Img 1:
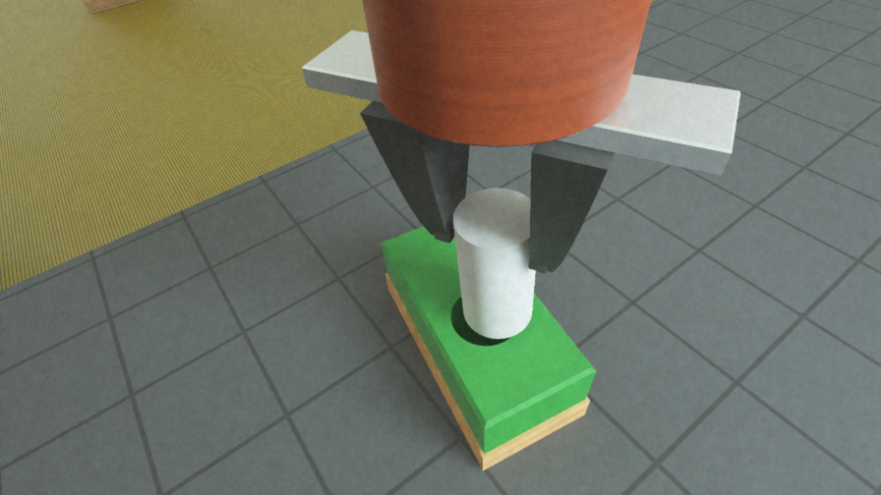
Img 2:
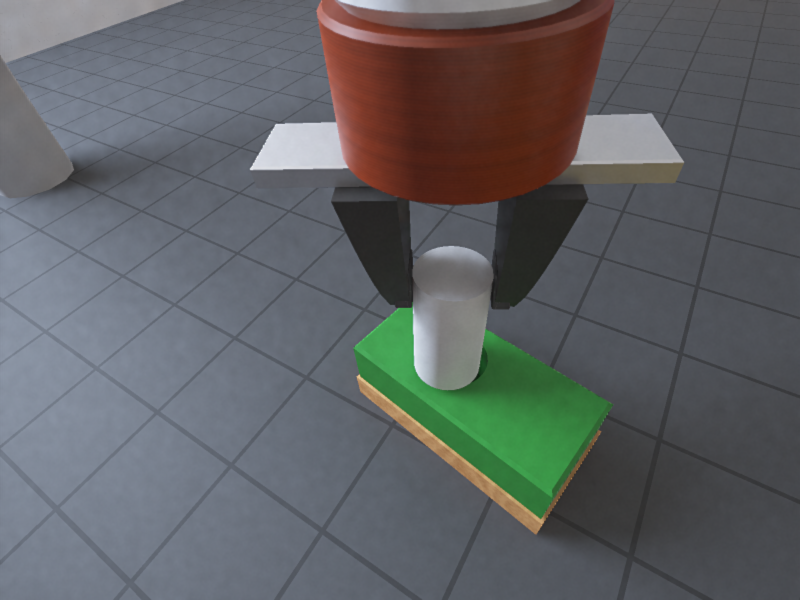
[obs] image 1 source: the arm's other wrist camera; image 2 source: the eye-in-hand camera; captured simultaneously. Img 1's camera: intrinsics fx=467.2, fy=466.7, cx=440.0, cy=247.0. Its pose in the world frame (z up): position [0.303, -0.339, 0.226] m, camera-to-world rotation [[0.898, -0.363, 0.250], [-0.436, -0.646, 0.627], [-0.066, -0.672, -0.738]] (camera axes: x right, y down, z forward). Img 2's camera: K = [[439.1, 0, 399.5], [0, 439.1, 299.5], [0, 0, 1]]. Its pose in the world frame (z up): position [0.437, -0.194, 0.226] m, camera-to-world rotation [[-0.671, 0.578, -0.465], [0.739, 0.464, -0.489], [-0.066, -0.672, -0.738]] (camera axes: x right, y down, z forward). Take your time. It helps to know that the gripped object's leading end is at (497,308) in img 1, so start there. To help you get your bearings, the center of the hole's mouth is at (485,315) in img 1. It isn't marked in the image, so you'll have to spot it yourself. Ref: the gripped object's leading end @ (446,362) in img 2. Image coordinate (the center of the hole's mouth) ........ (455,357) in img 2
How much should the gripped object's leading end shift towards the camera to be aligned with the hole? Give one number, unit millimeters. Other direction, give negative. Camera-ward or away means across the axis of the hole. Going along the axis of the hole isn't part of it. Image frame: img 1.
2
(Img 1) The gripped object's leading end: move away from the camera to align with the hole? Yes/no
No
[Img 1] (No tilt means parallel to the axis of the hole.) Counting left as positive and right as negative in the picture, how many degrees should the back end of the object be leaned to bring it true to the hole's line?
-1.9°
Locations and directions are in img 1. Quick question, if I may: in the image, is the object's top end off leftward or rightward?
It is off 1.9° leftward.
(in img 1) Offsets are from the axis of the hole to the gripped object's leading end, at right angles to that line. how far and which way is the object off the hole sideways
5 mm right
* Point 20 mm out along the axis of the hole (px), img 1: (485,283)
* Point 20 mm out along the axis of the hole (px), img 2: (456,326)
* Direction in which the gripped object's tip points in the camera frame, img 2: [0.04, 0.69, 0.72]
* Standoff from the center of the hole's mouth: 2 mm
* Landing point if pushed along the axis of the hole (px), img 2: (446,364)
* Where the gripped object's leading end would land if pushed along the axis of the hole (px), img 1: (497,311)
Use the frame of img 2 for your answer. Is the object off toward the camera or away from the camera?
toward the camera
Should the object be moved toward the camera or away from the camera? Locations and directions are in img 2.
away from the camera
